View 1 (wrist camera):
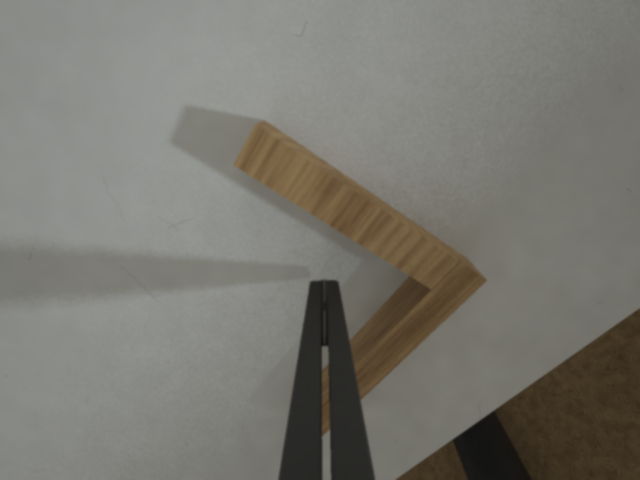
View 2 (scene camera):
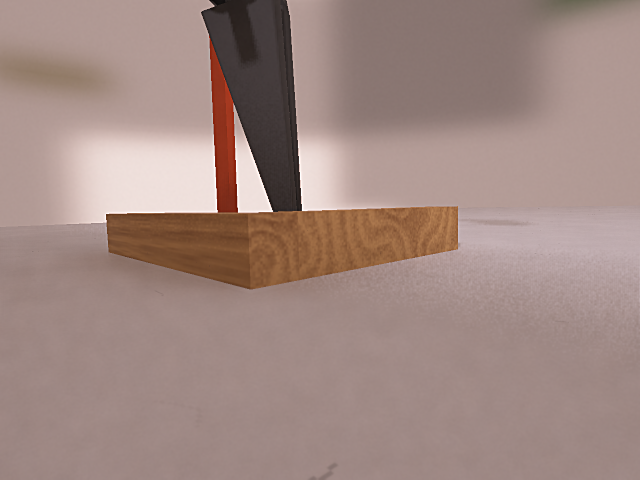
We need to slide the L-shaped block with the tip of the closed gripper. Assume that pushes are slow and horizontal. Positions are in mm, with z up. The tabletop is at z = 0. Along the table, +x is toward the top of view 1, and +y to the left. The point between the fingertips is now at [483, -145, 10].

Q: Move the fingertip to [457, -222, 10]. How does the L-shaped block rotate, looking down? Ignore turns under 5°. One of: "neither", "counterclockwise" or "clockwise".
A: neither

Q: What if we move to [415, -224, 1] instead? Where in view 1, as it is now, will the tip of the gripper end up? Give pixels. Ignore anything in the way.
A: [441, 362]

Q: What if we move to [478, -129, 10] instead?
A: [296, 290]

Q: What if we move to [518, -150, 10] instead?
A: [335, 224]
